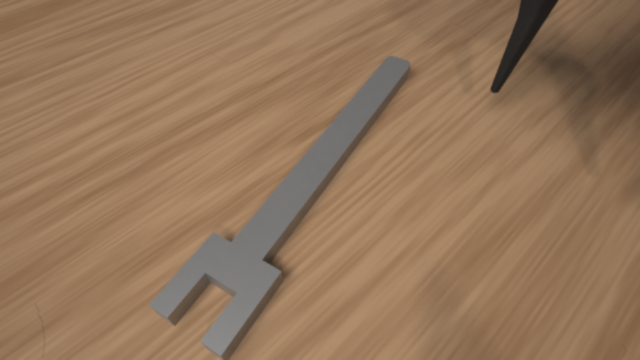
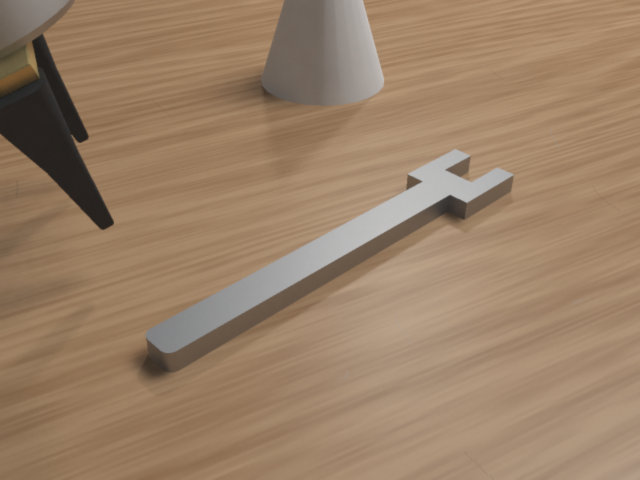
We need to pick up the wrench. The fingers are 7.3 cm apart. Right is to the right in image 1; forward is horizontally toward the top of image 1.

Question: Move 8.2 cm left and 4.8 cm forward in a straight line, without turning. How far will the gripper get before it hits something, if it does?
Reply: All the way
